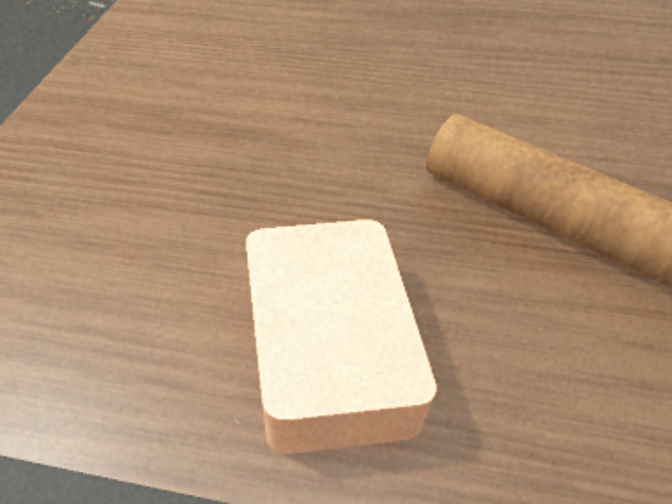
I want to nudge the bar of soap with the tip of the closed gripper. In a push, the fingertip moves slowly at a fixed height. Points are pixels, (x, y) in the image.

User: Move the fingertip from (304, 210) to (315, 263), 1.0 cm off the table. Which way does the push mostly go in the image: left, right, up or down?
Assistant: down

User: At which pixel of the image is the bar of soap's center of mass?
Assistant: (329, 327)

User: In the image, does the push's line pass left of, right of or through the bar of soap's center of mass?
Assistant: Through it

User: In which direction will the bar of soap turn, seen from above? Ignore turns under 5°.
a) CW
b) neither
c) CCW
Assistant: b
